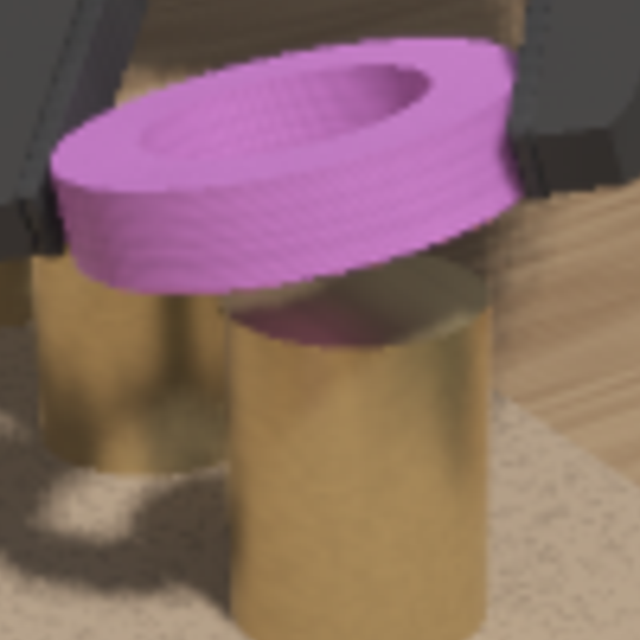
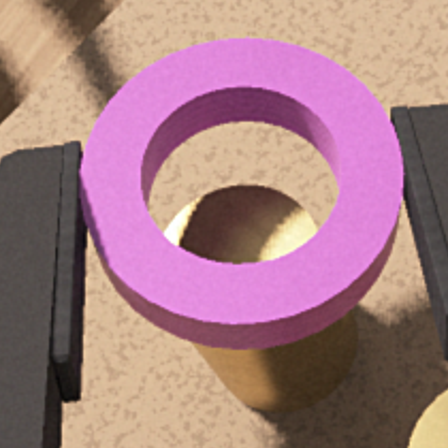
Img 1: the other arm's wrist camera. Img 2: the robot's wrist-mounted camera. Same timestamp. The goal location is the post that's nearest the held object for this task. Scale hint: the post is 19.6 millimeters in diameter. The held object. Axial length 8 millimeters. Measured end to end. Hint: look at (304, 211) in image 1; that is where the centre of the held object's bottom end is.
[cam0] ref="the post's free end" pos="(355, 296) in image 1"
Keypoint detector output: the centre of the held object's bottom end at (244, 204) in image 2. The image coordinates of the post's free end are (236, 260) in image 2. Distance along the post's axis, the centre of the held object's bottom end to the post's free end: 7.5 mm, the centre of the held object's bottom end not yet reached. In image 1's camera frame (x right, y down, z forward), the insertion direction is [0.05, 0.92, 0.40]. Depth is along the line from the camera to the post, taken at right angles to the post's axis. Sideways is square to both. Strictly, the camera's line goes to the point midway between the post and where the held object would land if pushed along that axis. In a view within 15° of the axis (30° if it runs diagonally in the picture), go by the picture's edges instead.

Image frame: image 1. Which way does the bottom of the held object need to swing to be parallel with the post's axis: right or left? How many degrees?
left, 10°

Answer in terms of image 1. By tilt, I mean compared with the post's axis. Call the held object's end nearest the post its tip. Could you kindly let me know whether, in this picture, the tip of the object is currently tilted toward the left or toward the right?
The tip is tilted toward the right.

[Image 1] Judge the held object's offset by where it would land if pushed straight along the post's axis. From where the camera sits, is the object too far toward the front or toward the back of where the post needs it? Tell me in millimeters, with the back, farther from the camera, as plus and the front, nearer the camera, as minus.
-2.1 mm

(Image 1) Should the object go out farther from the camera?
Yes

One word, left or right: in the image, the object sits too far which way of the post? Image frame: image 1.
left

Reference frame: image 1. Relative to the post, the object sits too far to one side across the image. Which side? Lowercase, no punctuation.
left

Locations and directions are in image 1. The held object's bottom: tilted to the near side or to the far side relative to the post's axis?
near side

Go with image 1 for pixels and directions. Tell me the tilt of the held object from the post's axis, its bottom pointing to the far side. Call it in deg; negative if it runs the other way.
-4

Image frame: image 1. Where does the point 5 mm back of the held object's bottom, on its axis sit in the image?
(291, 144)

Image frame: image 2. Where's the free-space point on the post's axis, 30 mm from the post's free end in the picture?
(159, 130)

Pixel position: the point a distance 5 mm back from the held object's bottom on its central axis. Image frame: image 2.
(241, 183)

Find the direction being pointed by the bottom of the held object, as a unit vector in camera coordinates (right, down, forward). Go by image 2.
[0.06, 0.49, 0.87]

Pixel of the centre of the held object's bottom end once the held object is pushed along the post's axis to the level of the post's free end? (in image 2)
(259, 233)

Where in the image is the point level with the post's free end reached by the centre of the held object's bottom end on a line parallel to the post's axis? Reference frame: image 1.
(306, 307)
